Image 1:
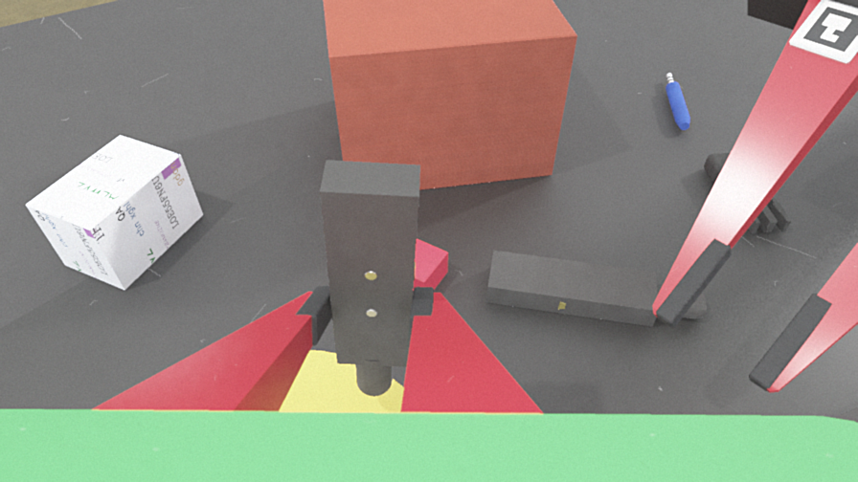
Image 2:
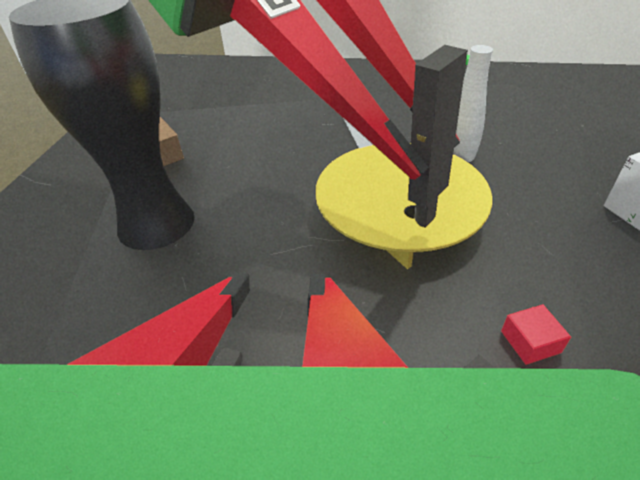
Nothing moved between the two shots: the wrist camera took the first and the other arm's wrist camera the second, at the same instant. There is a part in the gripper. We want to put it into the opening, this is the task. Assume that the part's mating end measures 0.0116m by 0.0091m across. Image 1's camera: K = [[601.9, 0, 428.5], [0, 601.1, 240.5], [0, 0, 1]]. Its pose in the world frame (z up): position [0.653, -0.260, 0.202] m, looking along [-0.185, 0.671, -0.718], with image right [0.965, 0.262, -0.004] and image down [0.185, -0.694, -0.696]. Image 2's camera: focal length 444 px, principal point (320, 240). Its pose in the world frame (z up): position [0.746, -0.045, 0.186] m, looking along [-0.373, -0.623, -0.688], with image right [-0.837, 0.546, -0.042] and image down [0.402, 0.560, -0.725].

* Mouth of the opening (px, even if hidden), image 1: (329, 440)
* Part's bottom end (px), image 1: (374, 383)
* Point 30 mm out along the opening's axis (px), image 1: (316, 391)
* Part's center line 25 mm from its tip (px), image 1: (373, 340)
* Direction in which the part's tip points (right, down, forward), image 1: [-0.06, 0.68, 0.73]
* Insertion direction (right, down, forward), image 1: [0.00, 0.70, 0.72]
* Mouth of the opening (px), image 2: (415, 211)
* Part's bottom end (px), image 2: (425, 221)
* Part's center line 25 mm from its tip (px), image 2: (429, 184)
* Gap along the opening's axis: 10.1 mm
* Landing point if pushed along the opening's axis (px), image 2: (423, 235)
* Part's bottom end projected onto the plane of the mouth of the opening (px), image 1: (376, 399)
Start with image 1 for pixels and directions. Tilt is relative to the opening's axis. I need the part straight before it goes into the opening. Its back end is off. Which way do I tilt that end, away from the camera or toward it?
Away from the camera.
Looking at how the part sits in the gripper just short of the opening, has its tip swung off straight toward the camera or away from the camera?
Its tip has swung 2° away from the camera.
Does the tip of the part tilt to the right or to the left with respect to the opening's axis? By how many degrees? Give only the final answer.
3° left
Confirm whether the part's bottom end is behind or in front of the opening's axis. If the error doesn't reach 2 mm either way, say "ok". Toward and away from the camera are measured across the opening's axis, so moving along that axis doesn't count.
Behind
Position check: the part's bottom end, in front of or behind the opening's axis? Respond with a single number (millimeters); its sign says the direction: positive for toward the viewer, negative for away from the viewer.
-10.2
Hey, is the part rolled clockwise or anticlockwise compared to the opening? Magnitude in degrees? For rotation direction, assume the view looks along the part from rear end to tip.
14° anticlockwise
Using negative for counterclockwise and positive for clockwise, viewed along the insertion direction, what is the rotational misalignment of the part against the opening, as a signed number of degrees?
-14°
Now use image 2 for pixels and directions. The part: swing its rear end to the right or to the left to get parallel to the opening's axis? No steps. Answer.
Right
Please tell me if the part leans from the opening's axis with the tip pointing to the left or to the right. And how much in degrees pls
2° right
